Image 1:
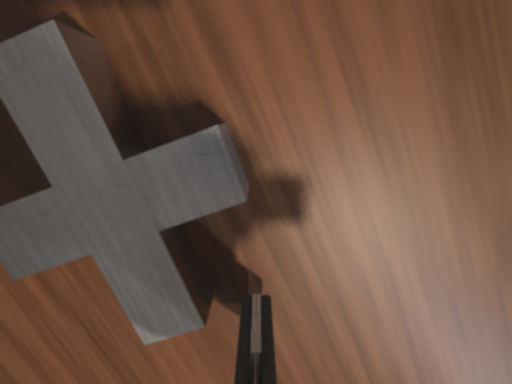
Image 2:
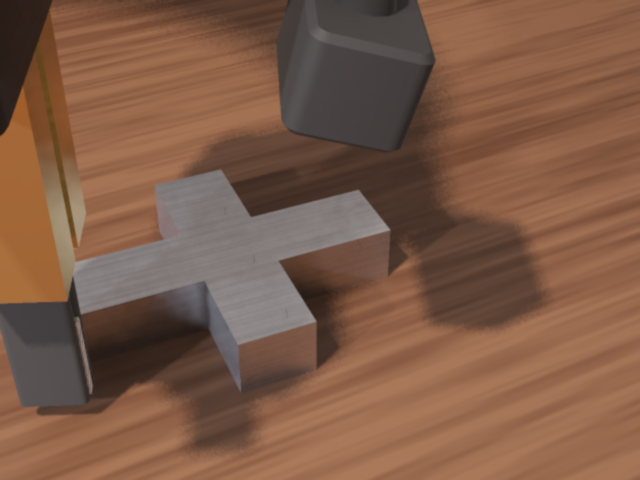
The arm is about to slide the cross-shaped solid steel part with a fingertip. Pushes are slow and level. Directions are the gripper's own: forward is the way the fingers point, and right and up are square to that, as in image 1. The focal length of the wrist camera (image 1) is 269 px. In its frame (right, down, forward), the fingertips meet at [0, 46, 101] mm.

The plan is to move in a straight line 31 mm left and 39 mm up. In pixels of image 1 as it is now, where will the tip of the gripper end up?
[165, 214]

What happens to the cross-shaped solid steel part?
It slides along with almost no turn.
